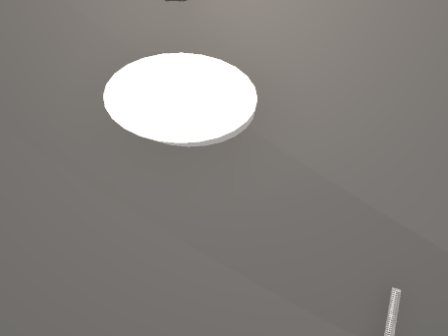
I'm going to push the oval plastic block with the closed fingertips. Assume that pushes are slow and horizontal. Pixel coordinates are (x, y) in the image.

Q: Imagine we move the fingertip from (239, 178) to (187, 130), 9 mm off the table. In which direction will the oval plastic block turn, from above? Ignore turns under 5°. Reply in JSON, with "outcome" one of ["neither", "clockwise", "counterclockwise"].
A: {"outcome": "clockwise"}
